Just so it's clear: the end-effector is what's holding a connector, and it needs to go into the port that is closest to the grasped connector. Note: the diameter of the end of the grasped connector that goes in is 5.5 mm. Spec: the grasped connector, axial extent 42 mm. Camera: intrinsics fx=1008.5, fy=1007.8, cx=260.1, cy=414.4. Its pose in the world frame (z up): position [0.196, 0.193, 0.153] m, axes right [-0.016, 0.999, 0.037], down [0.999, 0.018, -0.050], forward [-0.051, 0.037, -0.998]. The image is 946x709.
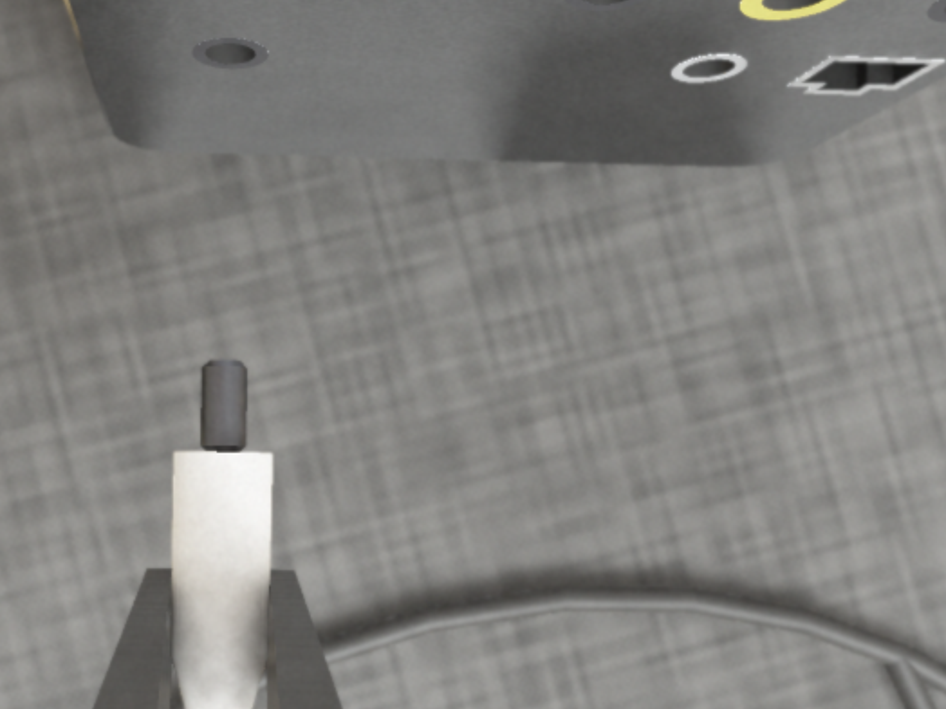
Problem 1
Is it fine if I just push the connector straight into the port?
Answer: Yes. It's lined up and straight, so guide it straight in.
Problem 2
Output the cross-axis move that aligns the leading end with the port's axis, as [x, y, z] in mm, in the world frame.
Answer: [0.0, 0.0, 0.0]
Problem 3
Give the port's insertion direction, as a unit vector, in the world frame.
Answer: [-1.00, 0.00, 0.00]
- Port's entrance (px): (230, 53)
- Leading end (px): (224, 361)
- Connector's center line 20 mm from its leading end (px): (221, 528)
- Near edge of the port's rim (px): (230, 43)
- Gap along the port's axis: 38 mm
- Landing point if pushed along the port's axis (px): (230, 53)
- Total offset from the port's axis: 0 mm
